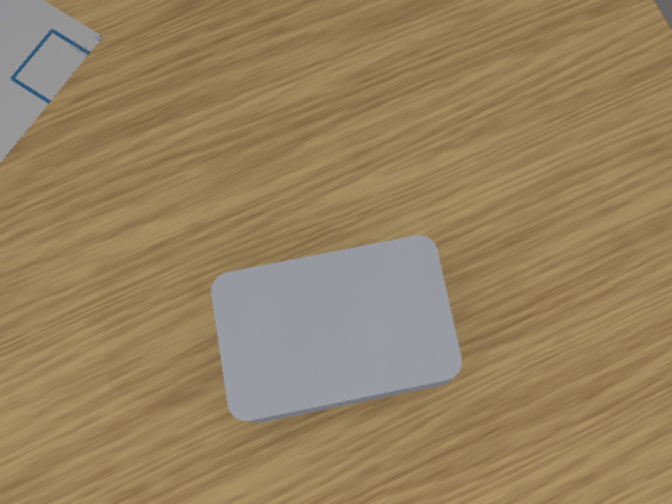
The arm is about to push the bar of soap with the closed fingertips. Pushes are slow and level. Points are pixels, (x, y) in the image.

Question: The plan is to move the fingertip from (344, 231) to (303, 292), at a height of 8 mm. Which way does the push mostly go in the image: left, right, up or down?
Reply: down

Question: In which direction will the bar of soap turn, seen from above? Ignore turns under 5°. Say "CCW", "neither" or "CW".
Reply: CCW
